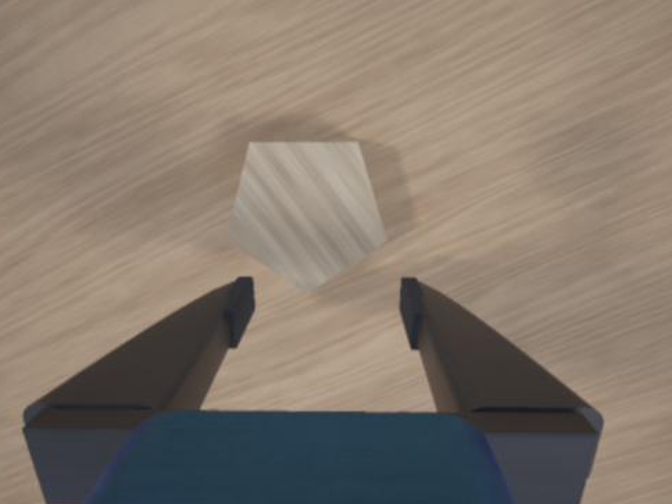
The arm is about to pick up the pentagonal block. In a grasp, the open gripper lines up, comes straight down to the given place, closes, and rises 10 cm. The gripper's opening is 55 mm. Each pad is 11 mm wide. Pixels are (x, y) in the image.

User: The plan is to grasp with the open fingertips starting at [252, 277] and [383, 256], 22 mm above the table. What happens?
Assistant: It slips out as the fingers close.
